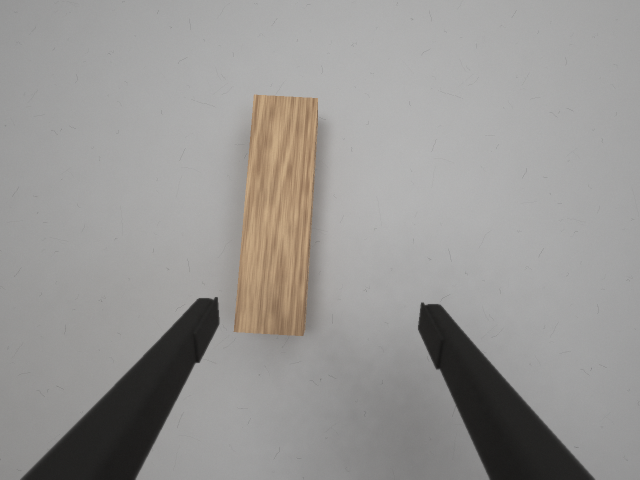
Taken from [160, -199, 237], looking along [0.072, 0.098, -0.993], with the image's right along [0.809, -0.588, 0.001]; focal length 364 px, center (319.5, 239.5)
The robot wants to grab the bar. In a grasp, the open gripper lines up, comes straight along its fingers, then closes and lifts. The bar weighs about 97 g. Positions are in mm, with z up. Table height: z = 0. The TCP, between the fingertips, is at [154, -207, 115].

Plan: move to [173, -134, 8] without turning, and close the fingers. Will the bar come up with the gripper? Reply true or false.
true
